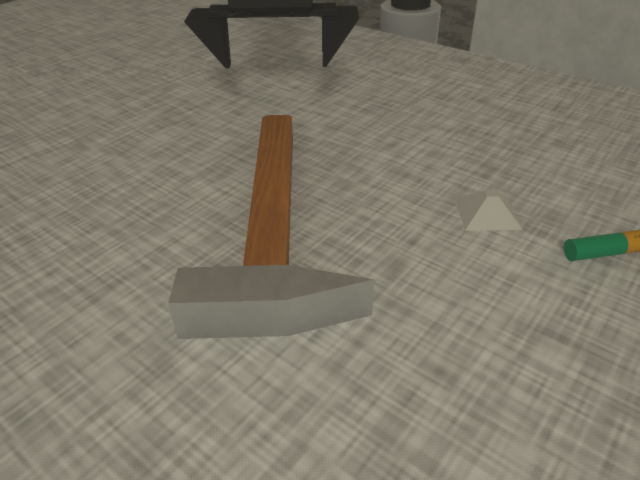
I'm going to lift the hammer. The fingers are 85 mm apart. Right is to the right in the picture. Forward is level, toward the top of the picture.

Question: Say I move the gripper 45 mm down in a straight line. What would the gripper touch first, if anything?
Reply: Nothing
